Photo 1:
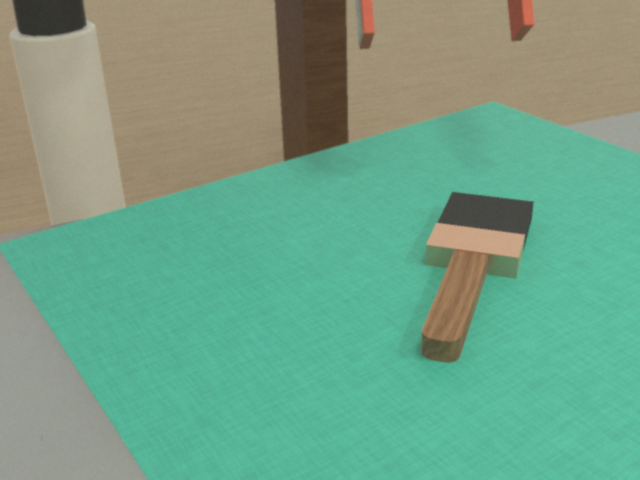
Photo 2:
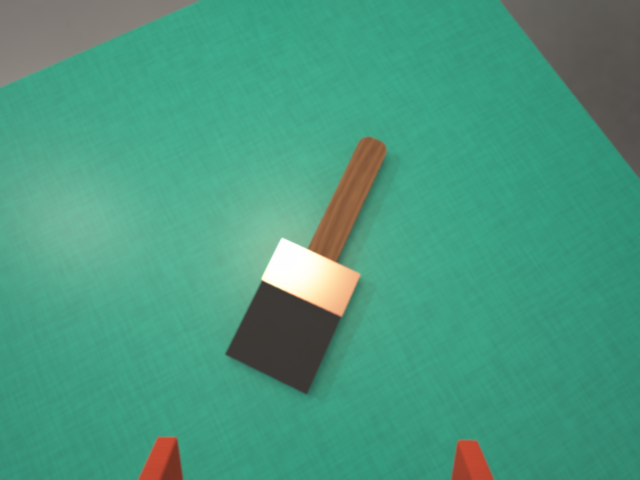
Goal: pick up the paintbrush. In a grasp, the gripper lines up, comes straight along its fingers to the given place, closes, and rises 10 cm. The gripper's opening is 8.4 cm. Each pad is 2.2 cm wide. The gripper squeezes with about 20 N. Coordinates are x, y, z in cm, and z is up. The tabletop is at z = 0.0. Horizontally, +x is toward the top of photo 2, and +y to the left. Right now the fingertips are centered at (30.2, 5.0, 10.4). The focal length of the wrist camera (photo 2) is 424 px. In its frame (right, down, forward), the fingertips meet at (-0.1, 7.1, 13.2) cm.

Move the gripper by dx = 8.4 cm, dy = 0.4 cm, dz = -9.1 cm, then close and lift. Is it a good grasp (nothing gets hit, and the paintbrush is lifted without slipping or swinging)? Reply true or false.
true

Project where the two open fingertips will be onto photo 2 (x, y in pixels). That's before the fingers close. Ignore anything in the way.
(237, 260) and (385, 262)

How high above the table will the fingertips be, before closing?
1.3 cm

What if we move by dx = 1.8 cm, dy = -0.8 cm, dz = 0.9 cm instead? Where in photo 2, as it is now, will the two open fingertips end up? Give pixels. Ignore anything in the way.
(204, 410) and (484, 413)

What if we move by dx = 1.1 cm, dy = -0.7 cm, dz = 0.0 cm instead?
(206, 428) and (470, 431)

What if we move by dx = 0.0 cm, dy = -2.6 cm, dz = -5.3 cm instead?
(280, 433) and (474, 435)

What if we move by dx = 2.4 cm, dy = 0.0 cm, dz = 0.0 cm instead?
(188, 385) and (446, 388)
